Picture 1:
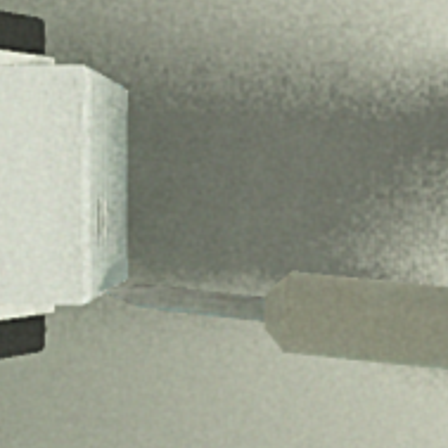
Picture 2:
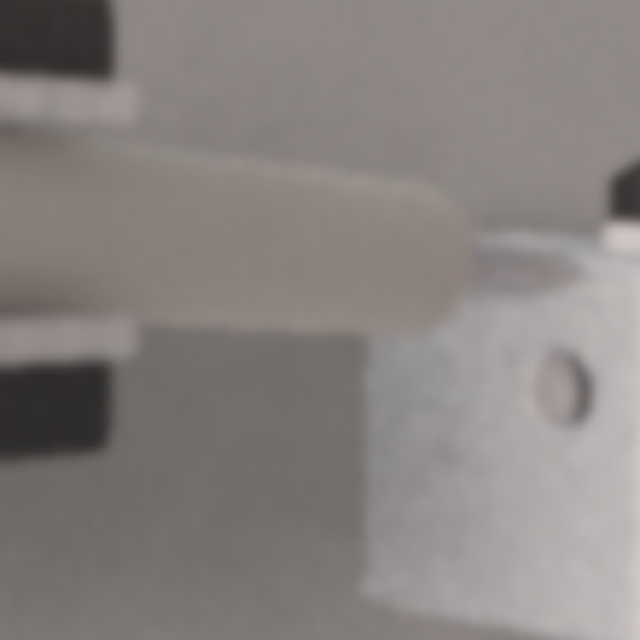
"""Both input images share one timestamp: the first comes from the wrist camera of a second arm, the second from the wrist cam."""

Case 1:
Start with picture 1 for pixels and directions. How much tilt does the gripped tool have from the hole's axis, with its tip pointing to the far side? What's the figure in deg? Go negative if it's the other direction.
8
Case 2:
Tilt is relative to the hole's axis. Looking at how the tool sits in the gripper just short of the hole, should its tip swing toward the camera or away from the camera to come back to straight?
Its tip should swing 8° toward the camera.
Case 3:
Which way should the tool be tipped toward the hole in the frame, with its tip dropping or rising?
dropping
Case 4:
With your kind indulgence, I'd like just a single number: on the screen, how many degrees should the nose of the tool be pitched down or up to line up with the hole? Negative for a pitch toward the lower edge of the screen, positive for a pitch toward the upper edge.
-6°
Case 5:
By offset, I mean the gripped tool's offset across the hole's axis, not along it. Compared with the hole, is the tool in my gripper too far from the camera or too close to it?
It's too close to the camera.
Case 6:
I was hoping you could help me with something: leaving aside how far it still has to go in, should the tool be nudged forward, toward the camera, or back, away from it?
back
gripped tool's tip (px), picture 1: (106, 291)
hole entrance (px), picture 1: (102, 219)
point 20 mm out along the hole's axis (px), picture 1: (298, 219)
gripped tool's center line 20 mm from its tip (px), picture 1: (304, 313)
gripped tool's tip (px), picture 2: (588, 275)
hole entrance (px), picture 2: (557, 391)
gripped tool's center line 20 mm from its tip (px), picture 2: (391, 257)
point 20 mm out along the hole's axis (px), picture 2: (319, 417)
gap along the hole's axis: 1 mm
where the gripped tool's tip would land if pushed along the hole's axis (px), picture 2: (597, 274)
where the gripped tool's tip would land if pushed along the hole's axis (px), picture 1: (97, 291)
